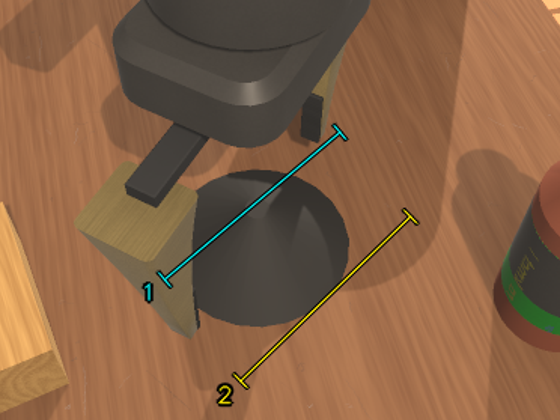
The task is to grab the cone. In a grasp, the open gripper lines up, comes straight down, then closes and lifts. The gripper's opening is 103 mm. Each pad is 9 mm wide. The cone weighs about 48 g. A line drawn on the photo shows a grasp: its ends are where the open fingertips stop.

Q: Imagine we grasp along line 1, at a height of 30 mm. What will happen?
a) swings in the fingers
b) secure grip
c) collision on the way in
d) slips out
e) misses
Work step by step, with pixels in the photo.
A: Open fingertips: [164, 279] and [339, 132]
Way in: clear.
Between the pads: nothing. They close 3 mm short of it.
Answer: e
